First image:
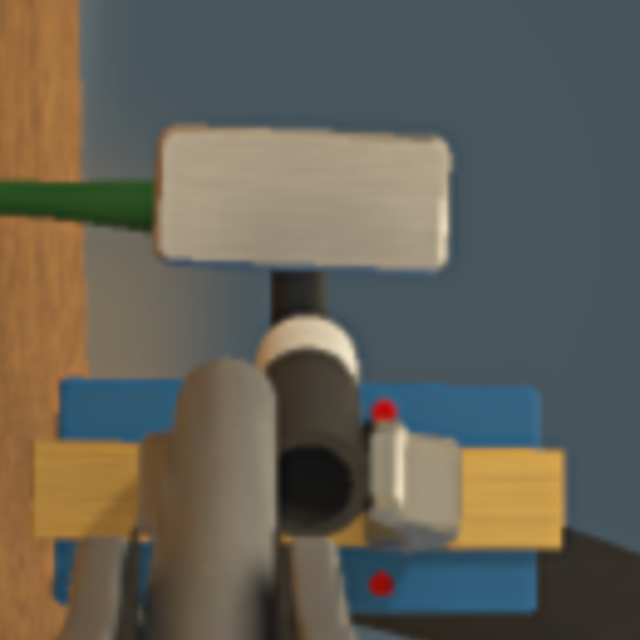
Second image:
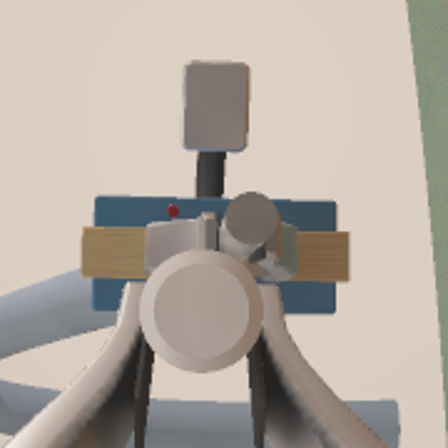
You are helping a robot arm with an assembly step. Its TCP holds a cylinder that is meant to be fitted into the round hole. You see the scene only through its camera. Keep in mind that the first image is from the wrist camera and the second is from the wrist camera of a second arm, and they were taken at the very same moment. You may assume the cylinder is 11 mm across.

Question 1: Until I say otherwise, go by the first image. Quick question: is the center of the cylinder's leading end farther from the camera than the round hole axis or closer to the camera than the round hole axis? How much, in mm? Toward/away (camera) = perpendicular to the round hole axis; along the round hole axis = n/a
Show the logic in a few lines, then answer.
Tip at (226, 404), round hole at (309, 485)
Gap along the axis ≈ 27.2 mm
Pushed straight in, it lands at (233, 331)
Its miss has a component of 152.0 px closer to the camera
Scale that way ≈ 7.37 px/mm
Offset = 152.0 / 7.37 = 20.6 mm
So: Closer, 20.6 mm
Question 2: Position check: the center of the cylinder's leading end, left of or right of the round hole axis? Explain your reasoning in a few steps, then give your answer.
Tip at (226, 404), round hole at (309, 485)
Gap along the axis ≈ 27.2 mm
Pushed straight in, it lands at (233, 331)
Its miss has a component of 79.9 px left
Scale that way ≈ 7.85 px/mm
Offset = 79.9 / 7.85 = 10.2 mm
So: Left
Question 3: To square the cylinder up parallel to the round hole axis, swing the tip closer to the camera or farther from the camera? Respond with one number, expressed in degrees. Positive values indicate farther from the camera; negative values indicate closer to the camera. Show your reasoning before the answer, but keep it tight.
Tip at (226, 404)
50 mm back along its center line: (211, 588)
If it were straight, that would be at (207, 600)
The difference has a component of 12.0 px closer to the camera
At about 10.37 px/mm, that's 12.0 / 10.37 = 1.2 mm
Its tail end leans asin(1.2 / 50) = 1° that way, so its tip points farther from the camera
So: -1
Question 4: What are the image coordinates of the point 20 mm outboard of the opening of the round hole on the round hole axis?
(310, 549)
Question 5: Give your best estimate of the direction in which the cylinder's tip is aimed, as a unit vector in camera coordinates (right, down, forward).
[0.00, -0.22, 0.97]
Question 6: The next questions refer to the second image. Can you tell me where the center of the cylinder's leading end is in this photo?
(251, 218)
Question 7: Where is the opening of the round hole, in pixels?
(201, 315)
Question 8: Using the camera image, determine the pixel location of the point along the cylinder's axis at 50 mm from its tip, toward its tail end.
(240, 236)
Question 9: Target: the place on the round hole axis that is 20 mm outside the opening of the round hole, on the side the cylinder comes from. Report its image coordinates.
(201, 317)
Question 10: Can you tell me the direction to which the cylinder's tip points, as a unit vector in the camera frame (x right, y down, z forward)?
[0.02, -0.21, -0.98]
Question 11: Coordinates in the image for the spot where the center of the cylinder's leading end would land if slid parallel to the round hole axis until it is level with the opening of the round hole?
(259, 200)
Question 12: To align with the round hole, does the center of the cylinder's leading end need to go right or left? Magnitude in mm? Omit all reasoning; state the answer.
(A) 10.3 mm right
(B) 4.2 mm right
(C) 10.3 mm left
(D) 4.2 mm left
C
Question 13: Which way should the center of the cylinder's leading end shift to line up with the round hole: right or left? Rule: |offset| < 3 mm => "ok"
Left
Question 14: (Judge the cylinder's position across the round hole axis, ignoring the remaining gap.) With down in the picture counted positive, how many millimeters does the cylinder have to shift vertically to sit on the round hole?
20.6 mm
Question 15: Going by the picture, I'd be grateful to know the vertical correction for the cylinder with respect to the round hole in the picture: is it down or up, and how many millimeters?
Down, 20.6 mm
